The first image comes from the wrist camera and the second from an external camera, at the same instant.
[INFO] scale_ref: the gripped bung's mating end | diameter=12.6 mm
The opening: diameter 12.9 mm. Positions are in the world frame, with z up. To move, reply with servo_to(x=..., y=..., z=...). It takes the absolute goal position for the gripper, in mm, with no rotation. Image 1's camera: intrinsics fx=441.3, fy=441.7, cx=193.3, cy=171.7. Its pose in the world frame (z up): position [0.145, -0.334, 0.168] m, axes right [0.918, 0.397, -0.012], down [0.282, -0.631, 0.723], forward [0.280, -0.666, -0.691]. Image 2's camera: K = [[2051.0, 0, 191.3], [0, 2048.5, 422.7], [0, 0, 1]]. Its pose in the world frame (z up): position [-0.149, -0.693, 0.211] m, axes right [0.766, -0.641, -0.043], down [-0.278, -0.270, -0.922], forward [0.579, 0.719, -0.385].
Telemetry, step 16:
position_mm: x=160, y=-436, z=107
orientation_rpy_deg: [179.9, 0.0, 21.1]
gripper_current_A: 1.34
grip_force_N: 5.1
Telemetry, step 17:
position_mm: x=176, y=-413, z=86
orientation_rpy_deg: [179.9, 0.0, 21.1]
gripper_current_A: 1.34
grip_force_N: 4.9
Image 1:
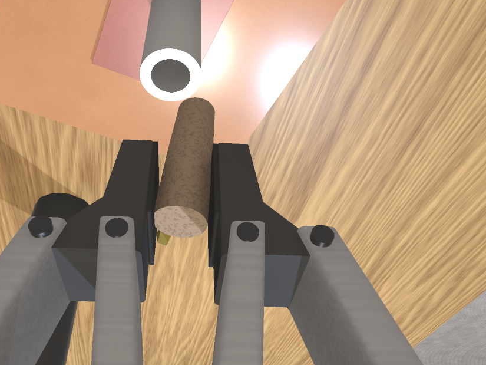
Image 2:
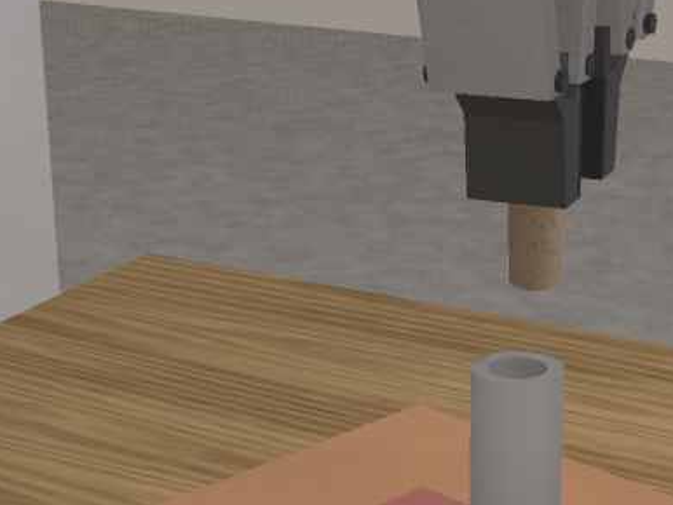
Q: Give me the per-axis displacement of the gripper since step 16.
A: x=16, y=23, z=-21
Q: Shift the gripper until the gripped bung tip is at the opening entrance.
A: servo_to(x=168, y=-416, z=68)
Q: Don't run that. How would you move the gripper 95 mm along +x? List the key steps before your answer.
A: Now at x=176, y=-413, z=86
Move by x=95, y=0, z=0
x: 176 + 95 = 271
y: -413 + 0 = -413
z: 86 + 0 = 86
Answer: servo_to(x=271, y=-413, z=86)
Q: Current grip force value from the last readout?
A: 4.9 N
